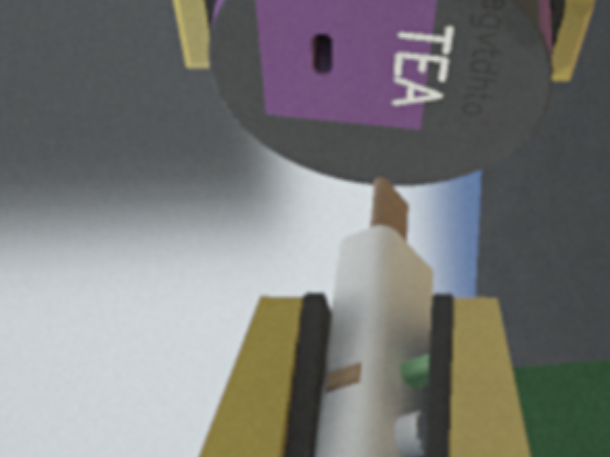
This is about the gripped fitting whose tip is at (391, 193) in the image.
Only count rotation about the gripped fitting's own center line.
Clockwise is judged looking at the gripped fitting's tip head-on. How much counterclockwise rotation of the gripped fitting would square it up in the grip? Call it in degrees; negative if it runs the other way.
29
